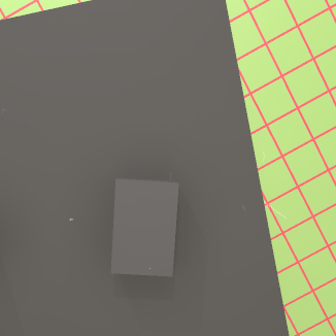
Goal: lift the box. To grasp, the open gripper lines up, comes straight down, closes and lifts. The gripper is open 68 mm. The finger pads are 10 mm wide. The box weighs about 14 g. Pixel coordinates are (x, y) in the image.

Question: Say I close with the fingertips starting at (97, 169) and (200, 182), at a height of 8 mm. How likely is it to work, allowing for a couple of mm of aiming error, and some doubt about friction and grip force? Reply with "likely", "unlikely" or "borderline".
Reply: borderline
